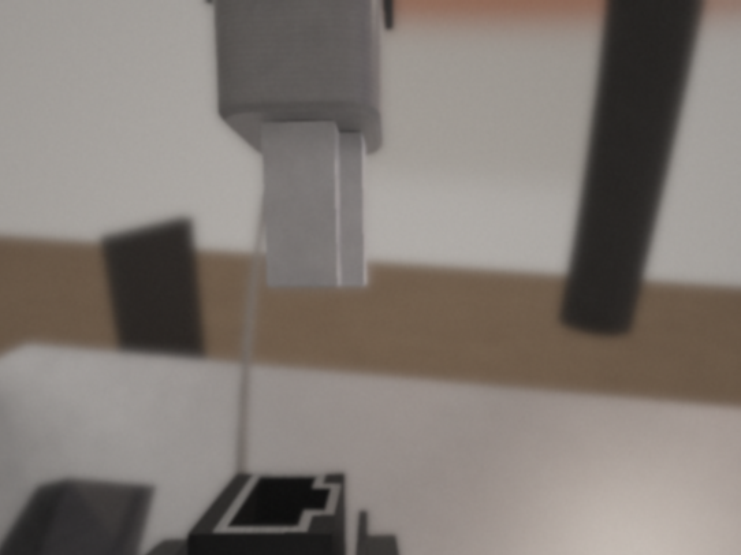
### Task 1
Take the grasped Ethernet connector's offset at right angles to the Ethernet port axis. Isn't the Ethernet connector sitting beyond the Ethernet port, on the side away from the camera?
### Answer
No
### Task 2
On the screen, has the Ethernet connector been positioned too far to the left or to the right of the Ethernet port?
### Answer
It has been positioned too far to the right.
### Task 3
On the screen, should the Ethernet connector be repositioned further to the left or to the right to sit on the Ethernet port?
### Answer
It should be repositioned further to the left.
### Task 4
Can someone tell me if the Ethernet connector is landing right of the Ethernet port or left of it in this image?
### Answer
It's landing right of it.
